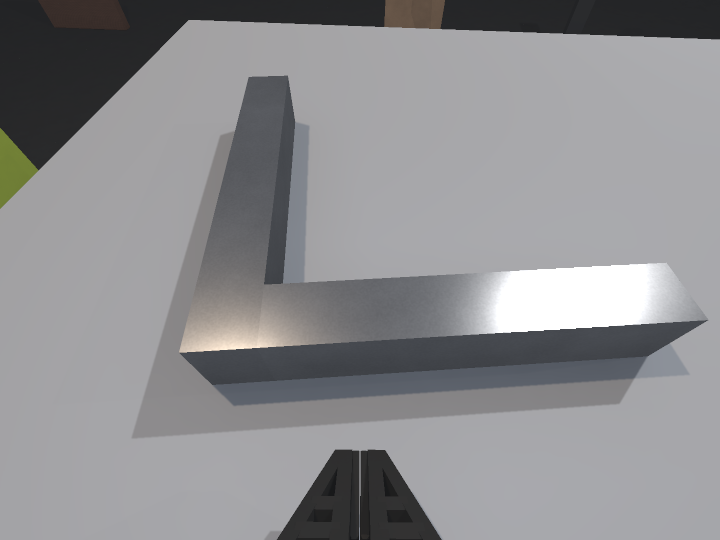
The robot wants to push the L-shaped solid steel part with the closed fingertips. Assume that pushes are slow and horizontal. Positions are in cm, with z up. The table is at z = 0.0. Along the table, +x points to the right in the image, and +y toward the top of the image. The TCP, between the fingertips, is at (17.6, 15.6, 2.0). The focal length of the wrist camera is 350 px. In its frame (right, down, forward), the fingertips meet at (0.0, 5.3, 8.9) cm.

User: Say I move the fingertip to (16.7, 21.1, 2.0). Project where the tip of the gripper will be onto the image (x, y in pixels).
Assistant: (335, 294)

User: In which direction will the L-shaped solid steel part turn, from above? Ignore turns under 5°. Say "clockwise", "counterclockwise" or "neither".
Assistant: neither
